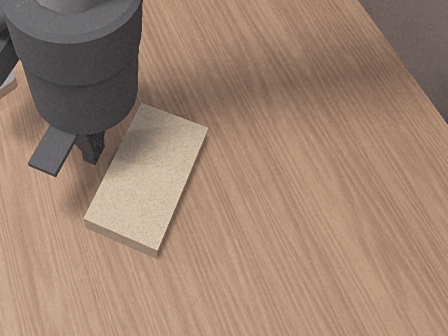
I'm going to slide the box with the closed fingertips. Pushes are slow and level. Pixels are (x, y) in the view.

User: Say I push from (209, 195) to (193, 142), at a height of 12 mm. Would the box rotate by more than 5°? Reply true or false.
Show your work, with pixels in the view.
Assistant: In the view, it goes mostly up.
The center of mass is at (148, 177).
The push's line passes right of the center of mass.
Pushing up, right of the center of mass, turns it counterclockwise.
Answer: true
